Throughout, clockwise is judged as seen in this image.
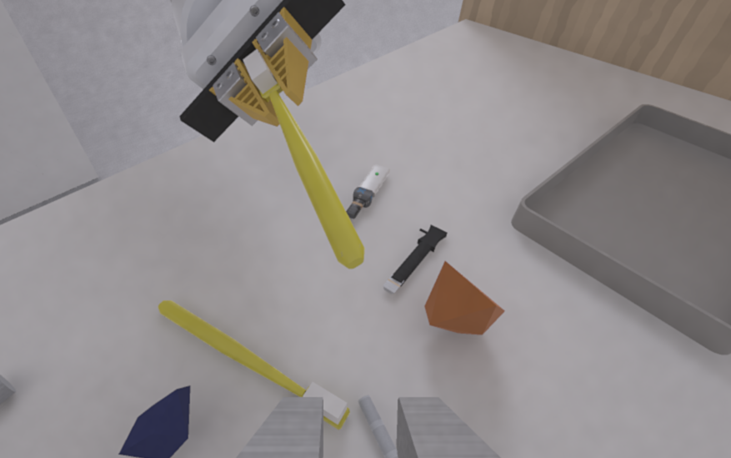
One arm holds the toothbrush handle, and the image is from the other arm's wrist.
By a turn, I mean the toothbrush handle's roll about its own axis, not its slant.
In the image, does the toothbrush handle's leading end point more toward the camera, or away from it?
toward
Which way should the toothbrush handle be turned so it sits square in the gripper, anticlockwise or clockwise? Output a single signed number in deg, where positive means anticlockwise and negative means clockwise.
10
